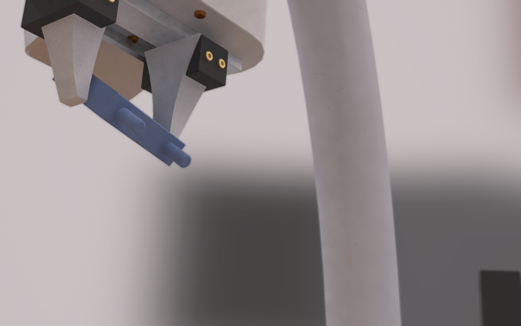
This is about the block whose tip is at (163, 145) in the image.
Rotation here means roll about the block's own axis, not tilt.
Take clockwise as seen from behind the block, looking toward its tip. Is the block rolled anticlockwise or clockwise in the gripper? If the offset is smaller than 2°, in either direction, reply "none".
anticlockwise

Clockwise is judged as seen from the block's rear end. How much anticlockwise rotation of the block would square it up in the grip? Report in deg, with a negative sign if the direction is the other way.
-10

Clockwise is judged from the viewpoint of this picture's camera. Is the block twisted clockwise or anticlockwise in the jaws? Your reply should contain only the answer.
clockwise

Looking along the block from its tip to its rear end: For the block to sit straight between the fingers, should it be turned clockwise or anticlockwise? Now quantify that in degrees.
anticlockwise, 10°
